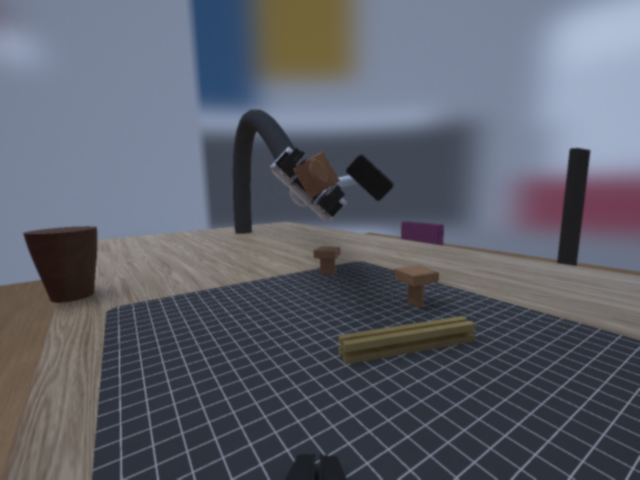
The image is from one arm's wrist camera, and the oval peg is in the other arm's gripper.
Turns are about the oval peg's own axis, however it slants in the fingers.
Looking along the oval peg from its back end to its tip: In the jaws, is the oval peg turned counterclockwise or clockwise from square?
Counterclockwise
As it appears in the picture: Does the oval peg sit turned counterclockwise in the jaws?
No
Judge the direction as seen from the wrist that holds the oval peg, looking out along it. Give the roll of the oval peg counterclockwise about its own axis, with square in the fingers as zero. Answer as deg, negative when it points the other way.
16
